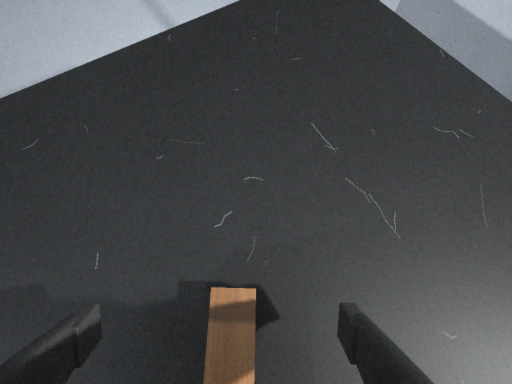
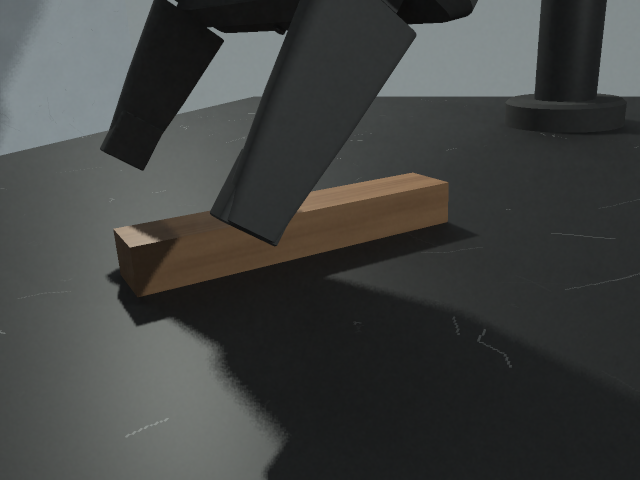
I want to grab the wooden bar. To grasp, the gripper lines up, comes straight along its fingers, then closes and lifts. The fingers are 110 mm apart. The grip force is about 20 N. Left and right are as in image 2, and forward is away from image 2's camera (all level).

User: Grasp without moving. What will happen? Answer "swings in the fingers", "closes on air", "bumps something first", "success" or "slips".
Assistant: closes on air
